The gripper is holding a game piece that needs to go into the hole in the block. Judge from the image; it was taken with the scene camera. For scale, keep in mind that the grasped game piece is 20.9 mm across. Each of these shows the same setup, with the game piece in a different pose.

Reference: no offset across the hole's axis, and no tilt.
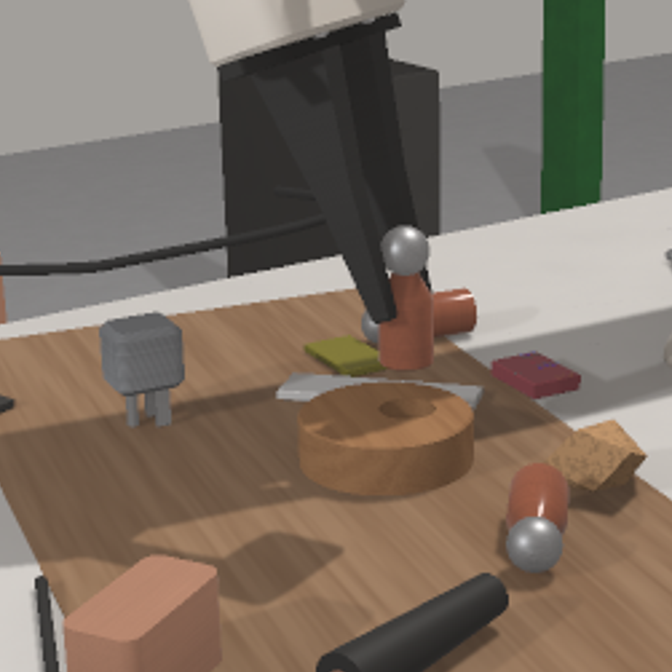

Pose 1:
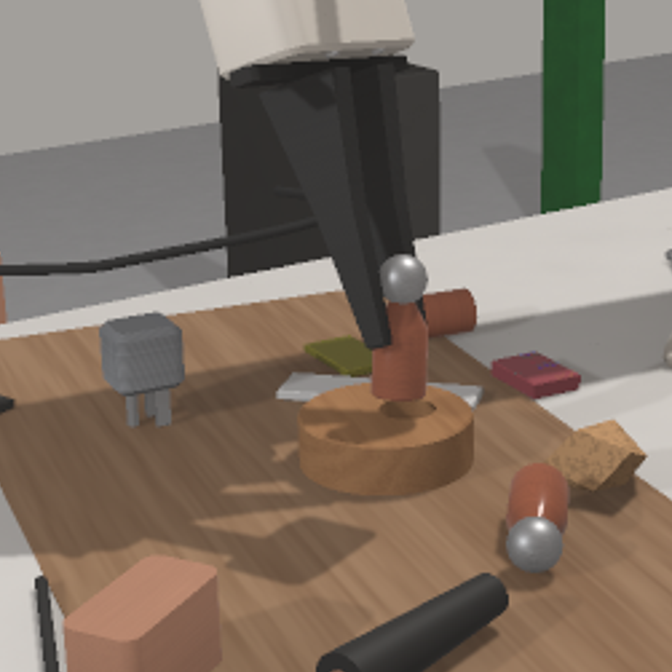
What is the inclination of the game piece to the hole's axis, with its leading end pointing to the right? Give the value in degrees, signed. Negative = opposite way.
-3

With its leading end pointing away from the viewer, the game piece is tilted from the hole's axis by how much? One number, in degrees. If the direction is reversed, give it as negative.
-7

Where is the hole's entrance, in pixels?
[407, 408]

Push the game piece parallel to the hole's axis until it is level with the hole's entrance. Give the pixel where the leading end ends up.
[398, 421]

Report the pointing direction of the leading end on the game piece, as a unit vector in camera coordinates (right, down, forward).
[-0.03, 0.98, 0.21]

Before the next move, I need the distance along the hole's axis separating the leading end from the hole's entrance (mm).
11 mm

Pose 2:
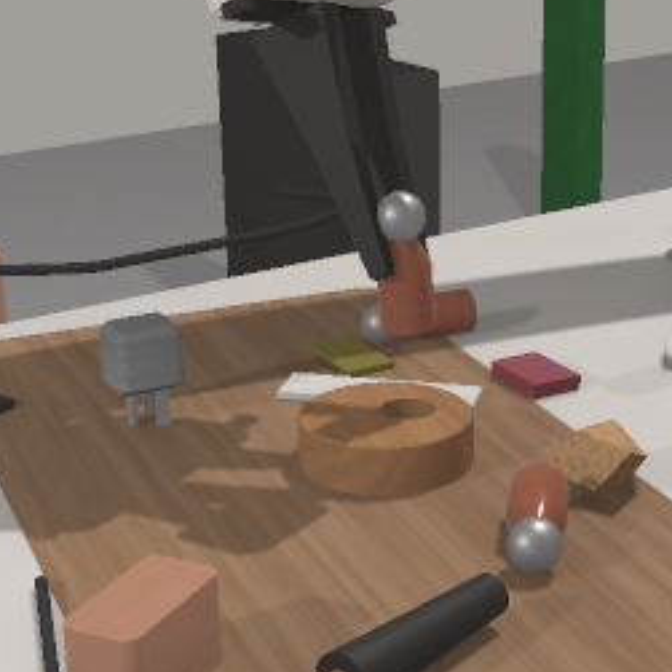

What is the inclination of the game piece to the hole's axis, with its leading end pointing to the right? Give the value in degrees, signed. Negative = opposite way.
+3

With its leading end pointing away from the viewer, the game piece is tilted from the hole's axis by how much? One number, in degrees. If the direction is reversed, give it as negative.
+6

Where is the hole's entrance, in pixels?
[407, 408]

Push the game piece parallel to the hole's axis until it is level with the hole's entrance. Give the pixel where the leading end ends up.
[409, 406]

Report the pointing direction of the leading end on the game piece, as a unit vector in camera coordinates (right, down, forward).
[0.08, 0.90, 0.42]

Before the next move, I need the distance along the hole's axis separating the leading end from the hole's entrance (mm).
34 mm

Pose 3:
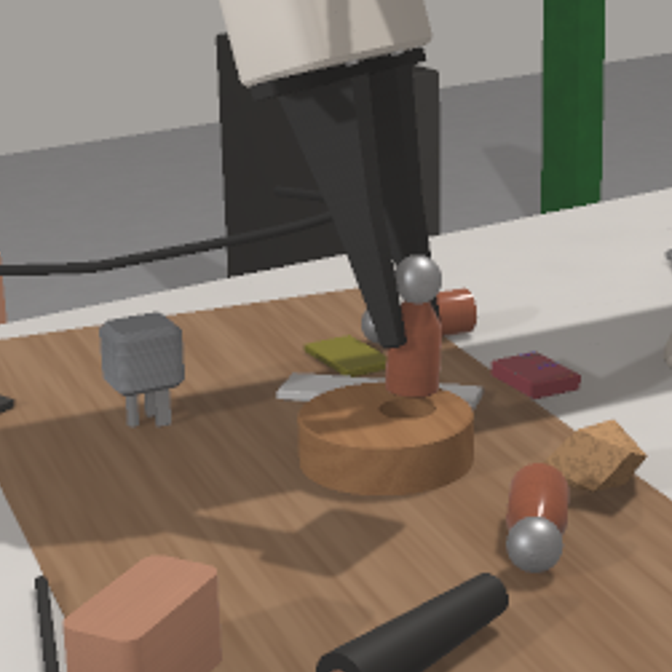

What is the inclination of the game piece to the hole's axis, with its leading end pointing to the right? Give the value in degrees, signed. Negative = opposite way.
-4

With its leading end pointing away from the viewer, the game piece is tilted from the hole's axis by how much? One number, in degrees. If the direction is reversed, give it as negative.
-2

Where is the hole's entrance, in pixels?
[407, 408]

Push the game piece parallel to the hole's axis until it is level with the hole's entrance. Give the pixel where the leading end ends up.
[411, 402]

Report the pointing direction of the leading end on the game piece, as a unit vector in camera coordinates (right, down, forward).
[-0.04, 0.95, 0.30]

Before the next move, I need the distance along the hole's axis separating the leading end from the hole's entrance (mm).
6 mm

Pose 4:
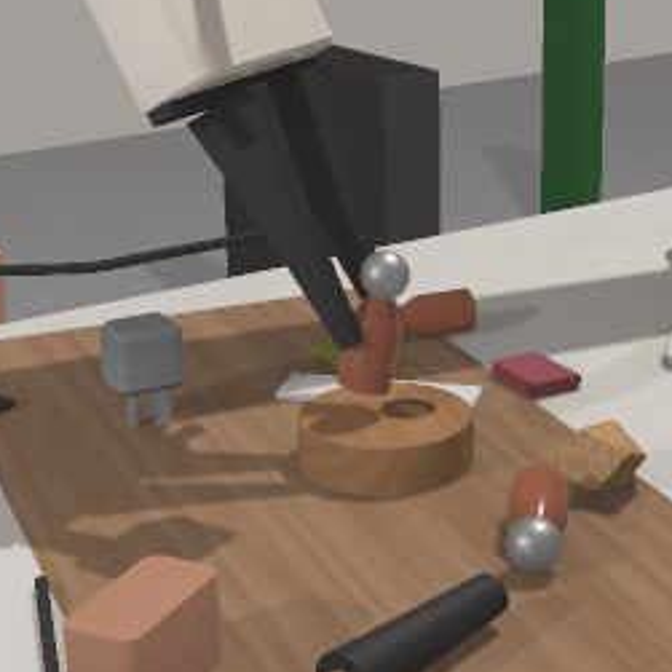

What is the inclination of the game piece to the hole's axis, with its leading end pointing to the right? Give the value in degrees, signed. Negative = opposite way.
-12

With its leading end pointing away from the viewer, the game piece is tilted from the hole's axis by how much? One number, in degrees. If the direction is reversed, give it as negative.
-7

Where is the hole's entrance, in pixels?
[407, 408]

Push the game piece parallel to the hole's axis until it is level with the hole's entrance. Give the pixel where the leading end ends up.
[363, 414]

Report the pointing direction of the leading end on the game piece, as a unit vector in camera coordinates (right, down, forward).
[-0.18, 0.96, 0.20]

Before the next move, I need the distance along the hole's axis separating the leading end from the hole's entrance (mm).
11 mm

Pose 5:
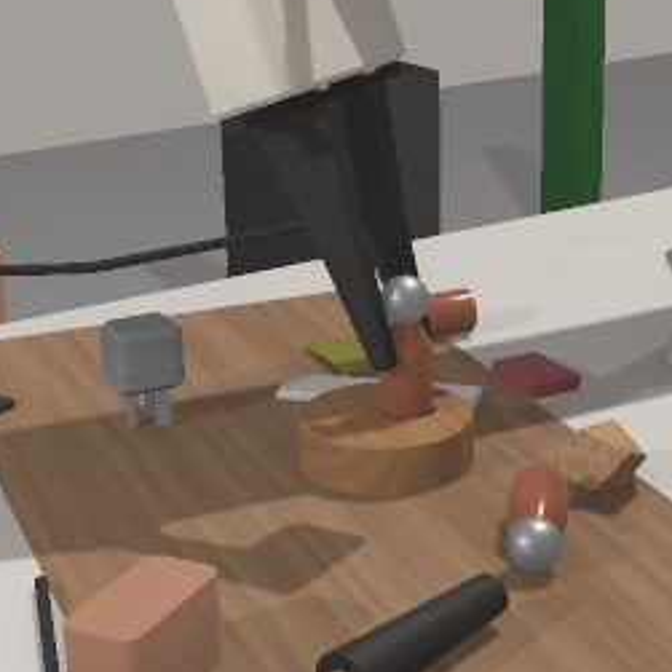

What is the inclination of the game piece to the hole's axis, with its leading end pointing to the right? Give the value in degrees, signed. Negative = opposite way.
0

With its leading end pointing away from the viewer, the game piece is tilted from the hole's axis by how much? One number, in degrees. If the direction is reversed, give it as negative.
0

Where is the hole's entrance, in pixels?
[407, 408]

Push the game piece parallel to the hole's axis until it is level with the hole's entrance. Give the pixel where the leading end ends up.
[407, 408]

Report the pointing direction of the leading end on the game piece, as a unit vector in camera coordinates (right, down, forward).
[0.03, 0.94, 0.33]

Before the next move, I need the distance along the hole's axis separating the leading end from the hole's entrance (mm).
0 mm

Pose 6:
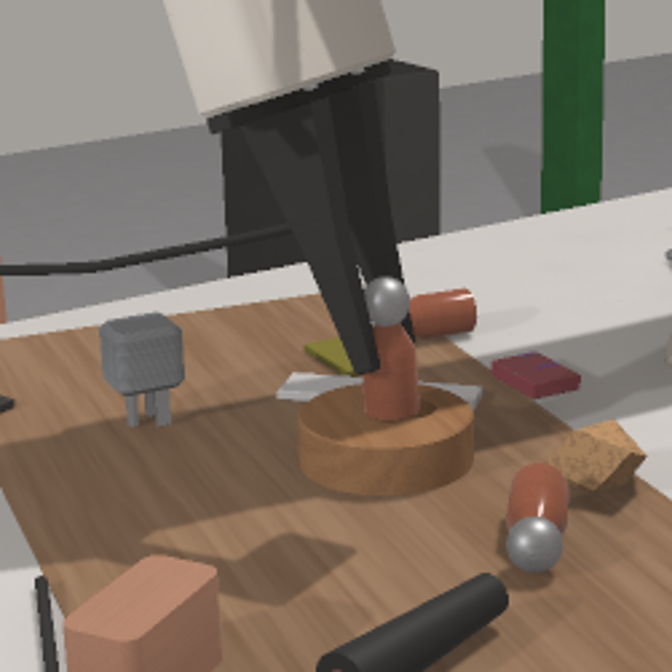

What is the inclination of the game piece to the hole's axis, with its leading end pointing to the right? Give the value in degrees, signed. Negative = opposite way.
+2

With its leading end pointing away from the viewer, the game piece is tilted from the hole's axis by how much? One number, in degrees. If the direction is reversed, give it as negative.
-1

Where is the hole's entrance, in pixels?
[407, 408]

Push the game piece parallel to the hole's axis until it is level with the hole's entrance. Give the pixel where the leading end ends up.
[391, 414]

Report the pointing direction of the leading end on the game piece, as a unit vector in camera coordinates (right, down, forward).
[0.07, 0.95, 0.31]

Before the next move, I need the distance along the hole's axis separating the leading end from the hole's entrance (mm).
1 mm

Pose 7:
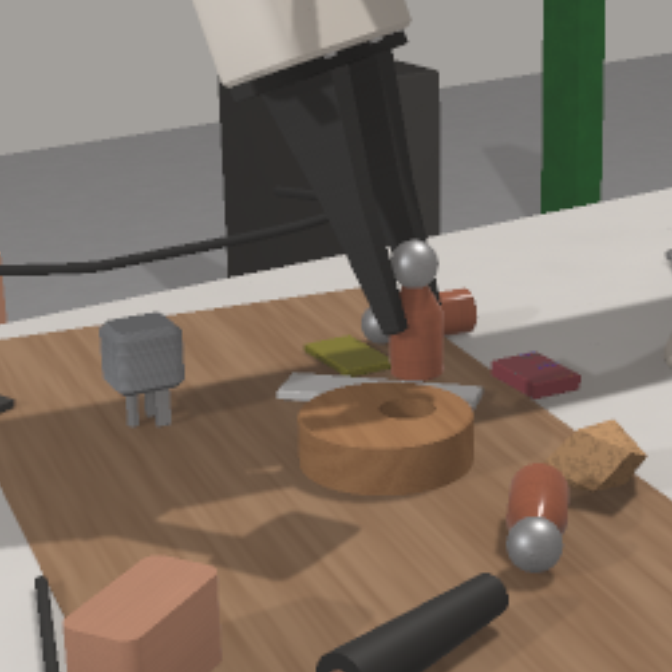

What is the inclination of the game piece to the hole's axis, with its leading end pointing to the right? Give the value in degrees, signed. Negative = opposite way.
+1

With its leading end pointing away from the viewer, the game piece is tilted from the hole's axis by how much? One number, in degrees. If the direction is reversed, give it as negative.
0

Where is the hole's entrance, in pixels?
[407, 408]

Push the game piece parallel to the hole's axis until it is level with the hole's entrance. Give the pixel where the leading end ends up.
[417, 397]

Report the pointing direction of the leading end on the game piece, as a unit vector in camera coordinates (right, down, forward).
[0.04, 0.94, 0.33]

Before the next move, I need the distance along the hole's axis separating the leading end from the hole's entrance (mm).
10 mm
